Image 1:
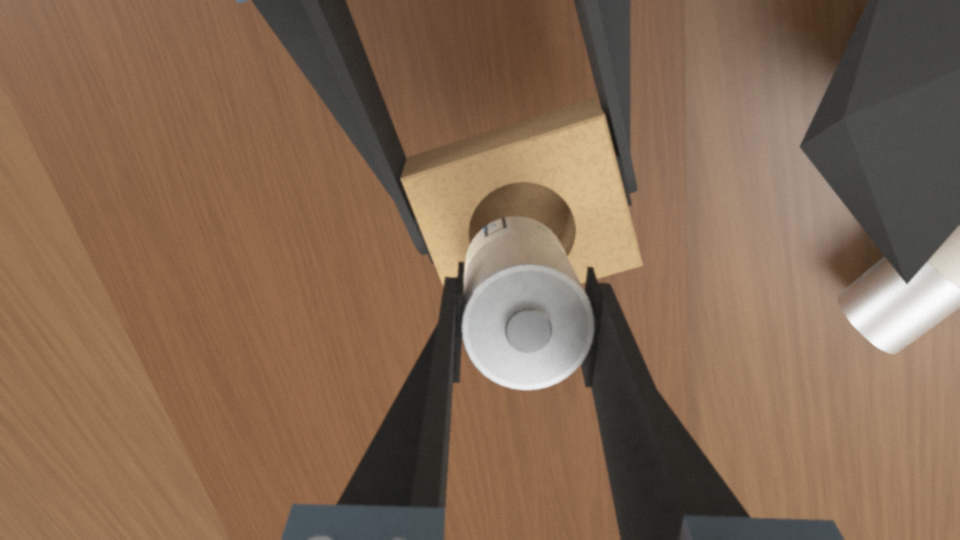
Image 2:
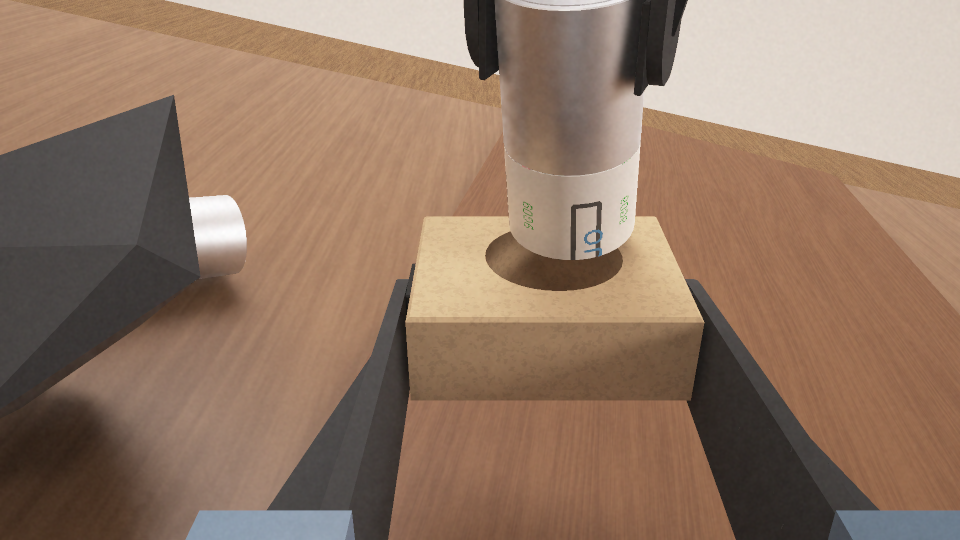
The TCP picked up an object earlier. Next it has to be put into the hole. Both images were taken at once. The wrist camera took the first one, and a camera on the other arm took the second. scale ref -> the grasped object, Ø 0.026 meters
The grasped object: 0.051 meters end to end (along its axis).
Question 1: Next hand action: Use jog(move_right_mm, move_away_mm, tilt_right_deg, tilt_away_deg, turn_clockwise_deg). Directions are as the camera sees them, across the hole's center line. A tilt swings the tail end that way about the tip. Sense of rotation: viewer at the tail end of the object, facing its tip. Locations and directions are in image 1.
jog(2.6, -6.9, -2, 11, 0)
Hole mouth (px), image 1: [522, 233]
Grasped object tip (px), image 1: [515, 265]
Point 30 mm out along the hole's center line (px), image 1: [528, 285]
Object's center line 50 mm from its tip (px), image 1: [528, 329]
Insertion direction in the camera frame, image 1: [-0.01, -0.44, 0.90]
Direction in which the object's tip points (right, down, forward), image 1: [-0.02, -0.26, 0.97]
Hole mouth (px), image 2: [553, 255]
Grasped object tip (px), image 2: [571, 221]
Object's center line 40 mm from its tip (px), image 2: [571, 36]
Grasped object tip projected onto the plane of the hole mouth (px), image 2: [570, 241]
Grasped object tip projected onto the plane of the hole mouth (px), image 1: [514, 257]
